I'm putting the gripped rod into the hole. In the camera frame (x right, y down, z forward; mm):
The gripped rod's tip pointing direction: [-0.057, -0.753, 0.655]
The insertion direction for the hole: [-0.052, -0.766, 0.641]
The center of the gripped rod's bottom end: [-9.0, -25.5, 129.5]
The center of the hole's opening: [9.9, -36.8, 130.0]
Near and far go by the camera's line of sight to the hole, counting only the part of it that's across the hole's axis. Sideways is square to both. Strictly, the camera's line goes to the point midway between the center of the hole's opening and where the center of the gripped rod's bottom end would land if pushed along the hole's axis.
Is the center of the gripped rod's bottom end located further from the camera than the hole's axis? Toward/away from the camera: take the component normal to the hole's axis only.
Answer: yes

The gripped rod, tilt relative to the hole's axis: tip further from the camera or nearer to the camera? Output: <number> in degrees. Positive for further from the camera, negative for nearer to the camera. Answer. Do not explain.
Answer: 1

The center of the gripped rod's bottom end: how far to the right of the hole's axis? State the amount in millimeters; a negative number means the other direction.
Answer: -19.8
